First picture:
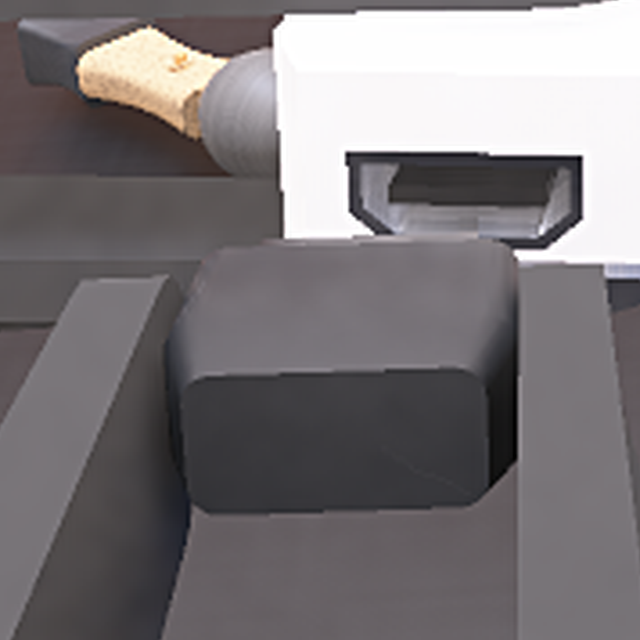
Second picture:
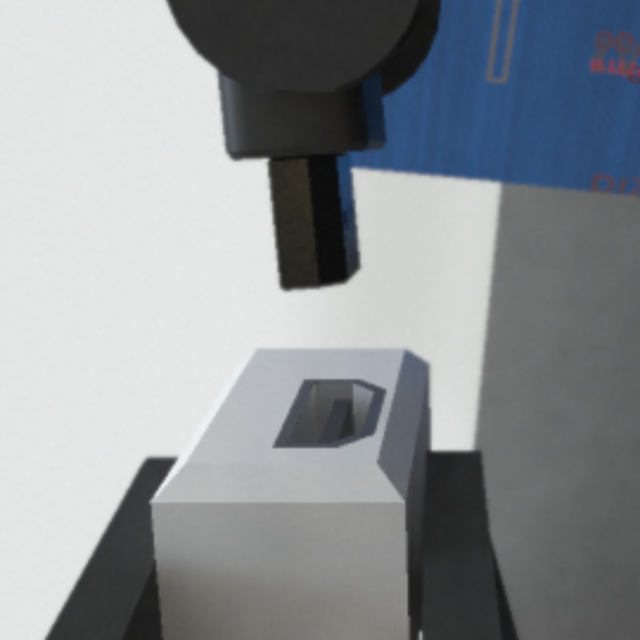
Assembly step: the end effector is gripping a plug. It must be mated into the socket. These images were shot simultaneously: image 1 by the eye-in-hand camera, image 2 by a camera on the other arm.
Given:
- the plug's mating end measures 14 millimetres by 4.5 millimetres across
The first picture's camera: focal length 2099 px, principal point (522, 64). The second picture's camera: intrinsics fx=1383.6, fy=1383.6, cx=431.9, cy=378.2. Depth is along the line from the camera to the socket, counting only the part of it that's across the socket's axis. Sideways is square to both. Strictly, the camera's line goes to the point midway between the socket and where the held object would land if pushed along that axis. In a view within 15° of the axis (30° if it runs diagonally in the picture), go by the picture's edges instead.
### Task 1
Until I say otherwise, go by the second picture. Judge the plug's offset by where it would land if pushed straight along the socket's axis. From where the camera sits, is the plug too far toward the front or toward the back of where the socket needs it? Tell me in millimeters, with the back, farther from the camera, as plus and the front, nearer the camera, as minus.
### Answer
-4 mm
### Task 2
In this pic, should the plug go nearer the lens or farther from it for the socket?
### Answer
Farther
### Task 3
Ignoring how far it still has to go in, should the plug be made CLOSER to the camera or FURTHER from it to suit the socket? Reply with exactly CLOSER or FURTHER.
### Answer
FURTHER
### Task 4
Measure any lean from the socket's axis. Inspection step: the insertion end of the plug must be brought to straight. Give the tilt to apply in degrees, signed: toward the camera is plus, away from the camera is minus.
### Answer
-8°
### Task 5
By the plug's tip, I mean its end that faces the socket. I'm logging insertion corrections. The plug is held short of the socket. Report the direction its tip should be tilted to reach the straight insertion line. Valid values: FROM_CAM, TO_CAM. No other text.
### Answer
FROM_CAM
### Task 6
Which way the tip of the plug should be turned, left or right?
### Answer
It should be turned to the left.
